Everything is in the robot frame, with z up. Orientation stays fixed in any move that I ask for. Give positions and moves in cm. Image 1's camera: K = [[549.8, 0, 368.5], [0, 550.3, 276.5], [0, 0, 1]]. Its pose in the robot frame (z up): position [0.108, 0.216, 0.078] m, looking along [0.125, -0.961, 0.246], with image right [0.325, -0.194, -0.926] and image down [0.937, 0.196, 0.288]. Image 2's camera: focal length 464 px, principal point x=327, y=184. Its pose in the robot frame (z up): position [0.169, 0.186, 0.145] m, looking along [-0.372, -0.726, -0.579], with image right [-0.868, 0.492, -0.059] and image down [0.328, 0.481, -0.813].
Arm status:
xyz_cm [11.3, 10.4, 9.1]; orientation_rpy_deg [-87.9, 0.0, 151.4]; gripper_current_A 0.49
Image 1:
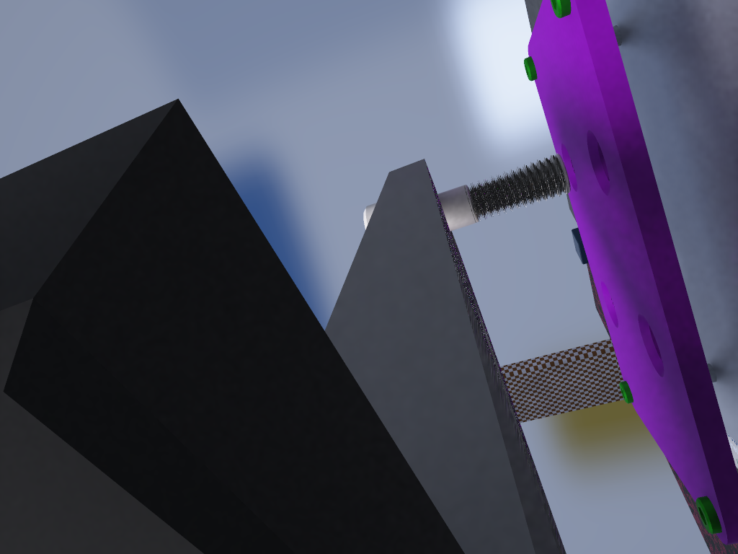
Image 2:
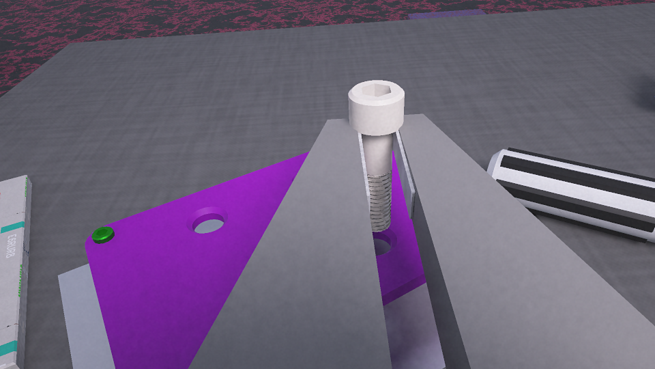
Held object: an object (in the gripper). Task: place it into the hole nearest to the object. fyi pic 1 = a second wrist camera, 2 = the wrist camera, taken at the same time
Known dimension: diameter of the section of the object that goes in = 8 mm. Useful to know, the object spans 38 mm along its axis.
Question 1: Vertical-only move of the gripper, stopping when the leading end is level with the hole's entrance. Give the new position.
[11.3, 10.4, 8.5]
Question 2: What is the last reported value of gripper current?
0.49 A
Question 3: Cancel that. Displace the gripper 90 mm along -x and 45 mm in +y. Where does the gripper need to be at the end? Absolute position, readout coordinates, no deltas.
[2.3, 14.9, 9.1]
